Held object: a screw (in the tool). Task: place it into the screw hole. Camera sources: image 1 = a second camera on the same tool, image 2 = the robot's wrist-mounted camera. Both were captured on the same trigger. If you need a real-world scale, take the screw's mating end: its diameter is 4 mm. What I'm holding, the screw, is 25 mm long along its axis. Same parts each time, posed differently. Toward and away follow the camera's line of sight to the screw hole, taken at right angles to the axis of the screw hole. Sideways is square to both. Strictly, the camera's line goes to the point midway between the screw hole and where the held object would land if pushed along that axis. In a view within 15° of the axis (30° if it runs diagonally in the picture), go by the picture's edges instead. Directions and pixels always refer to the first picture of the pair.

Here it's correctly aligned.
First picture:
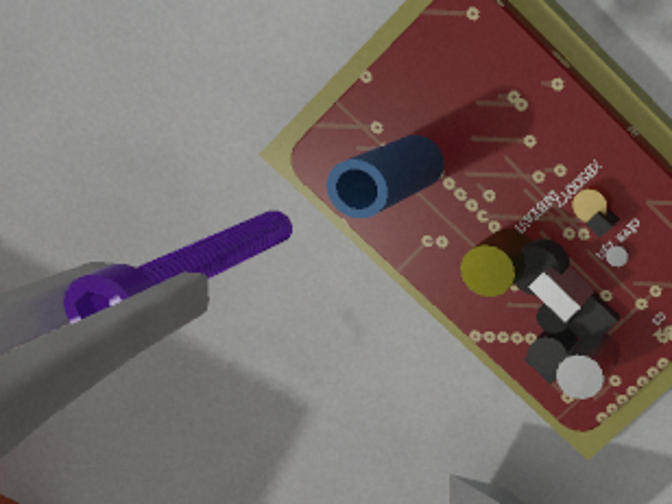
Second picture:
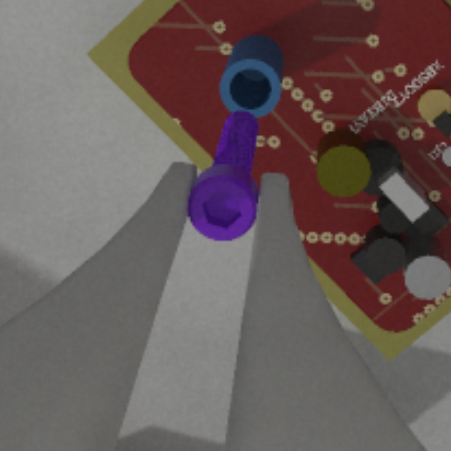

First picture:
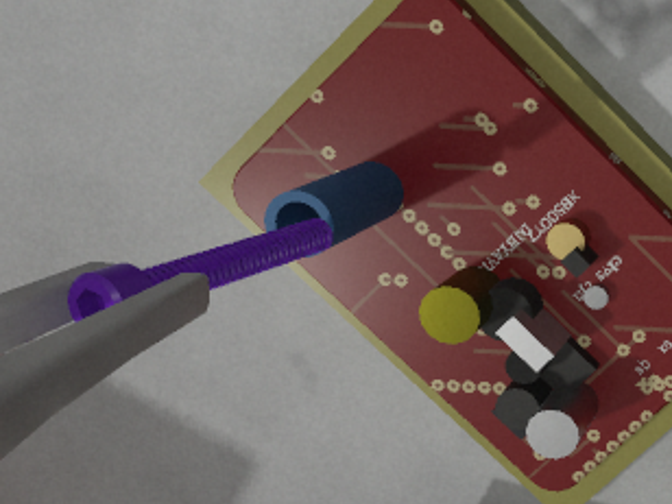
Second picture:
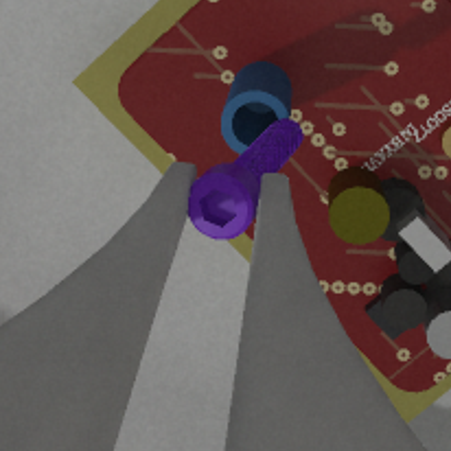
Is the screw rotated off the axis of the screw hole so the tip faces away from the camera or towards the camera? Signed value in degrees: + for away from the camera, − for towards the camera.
-11.1

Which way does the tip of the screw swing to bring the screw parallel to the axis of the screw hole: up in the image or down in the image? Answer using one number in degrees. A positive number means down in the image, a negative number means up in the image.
-6.3

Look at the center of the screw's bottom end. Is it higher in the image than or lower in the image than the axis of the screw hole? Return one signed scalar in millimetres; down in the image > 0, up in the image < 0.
2

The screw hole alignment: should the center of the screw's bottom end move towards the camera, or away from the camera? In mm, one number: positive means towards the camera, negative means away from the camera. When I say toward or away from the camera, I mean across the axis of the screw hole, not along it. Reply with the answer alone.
-3

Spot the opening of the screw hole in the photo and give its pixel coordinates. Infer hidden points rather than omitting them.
(298, 224)

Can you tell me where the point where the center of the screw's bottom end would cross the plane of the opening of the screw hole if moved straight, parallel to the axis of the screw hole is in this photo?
(330, 228)

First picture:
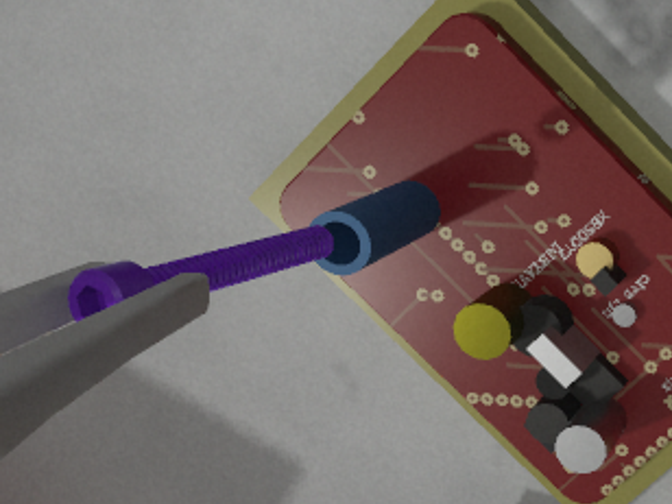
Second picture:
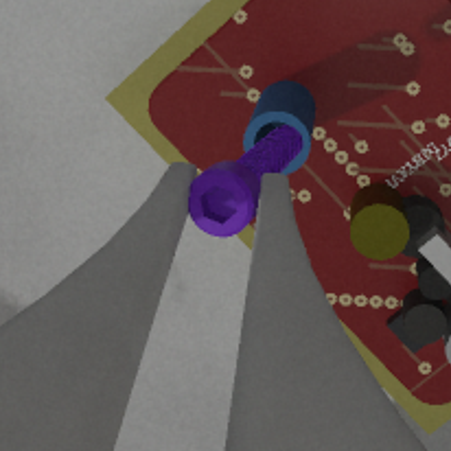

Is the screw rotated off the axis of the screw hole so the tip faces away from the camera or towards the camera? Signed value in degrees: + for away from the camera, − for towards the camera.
-7.3

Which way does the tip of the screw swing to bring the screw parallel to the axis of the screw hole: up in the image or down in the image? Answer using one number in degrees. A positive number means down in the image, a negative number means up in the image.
-7.4

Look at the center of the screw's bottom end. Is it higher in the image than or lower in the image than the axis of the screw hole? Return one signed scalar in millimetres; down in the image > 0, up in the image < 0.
-1

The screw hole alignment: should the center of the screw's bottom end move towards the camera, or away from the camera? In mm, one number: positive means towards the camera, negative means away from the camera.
-2

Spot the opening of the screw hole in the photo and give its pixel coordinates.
(338, 243)

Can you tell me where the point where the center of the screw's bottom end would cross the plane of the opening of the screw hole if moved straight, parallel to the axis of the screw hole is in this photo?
(349, 228)

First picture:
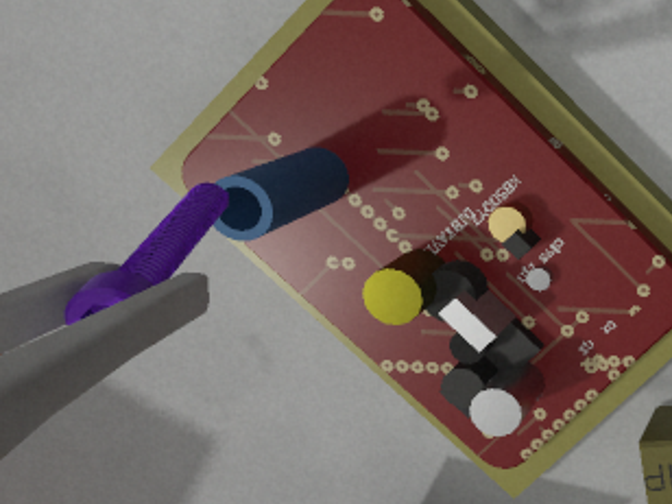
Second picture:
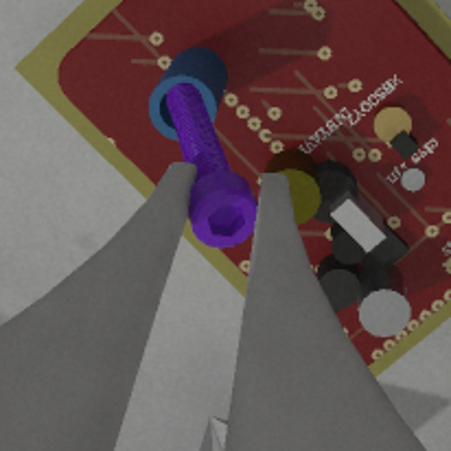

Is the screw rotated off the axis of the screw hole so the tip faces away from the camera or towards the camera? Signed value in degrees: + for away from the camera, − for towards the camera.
11.0

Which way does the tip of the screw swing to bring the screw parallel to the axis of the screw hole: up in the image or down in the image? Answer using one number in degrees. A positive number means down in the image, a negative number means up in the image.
15.8

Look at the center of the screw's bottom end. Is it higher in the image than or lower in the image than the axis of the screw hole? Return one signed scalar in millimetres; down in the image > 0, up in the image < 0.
-2

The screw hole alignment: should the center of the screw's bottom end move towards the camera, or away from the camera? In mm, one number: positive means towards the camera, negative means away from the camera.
-2

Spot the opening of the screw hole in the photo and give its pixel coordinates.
(238, 208)

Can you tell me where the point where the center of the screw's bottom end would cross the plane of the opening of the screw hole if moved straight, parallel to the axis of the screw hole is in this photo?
(242, 185)

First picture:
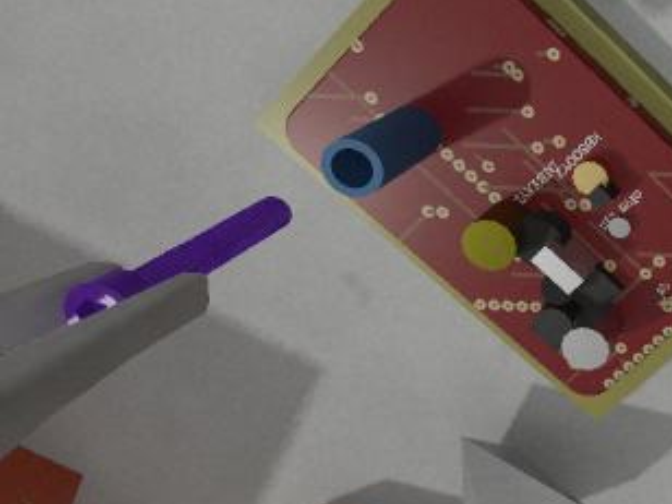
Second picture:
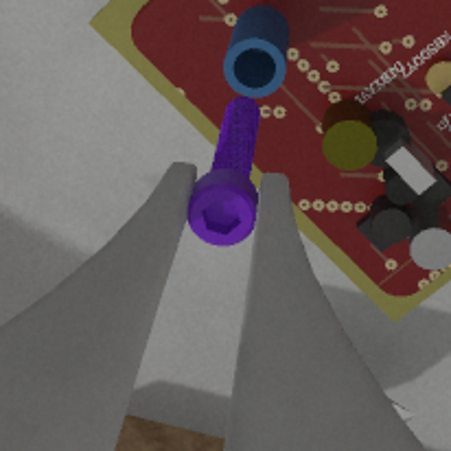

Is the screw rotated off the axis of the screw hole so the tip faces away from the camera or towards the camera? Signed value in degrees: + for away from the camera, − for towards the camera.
0.0

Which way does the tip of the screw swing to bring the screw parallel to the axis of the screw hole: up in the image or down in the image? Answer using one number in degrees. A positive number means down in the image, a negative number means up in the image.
0.0

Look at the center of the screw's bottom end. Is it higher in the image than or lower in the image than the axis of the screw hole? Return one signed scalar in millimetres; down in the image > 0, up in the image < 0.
0

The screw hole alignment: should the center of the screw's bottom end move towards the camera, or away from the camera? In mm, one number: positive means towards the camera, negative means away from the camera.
0

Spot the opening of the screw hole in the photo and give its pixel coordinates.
(351, 168)

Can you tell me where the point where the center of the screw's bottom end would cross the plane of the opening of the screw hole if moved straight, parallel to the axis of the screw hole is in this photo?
(349, 168)

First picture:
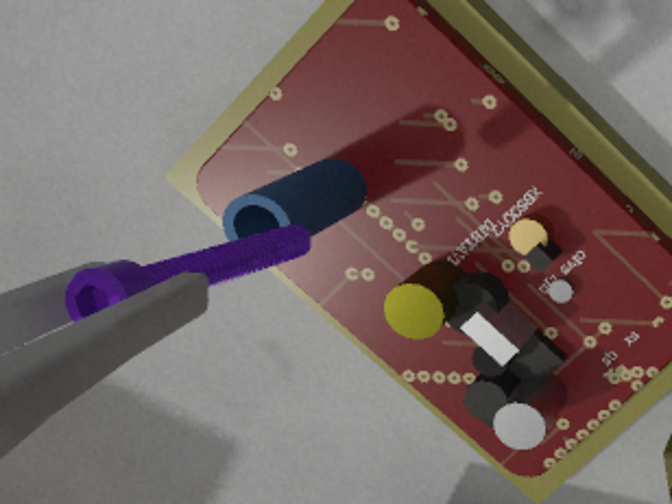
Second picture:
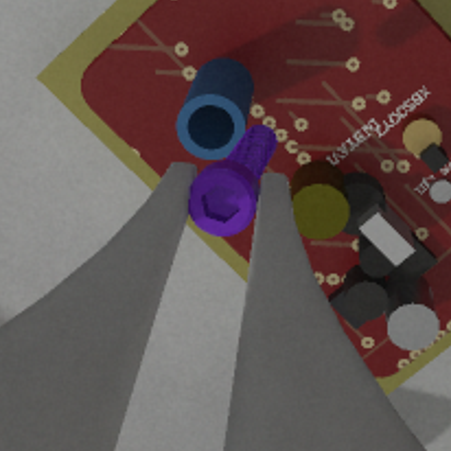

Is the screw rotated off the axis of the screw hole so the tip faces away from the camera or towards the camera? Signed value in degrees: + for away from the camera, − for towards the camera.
-1.1

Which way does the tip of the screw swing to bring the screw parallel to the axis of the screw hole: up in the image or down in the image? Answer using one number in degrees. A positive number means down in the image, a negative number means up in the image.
-8.8

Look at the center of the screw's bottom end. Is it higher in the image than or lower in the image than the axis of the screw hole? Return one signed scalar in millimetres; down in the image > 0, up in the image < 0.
3

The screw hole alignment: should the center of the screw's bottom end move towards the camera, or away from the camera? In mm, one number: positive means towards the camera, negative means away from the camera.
-5

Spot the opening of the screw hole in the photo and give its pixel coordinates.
(257, 227)

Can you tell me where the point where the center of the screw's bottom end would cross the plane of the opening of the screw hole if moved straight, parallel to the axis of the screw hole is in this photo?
(307, 234)
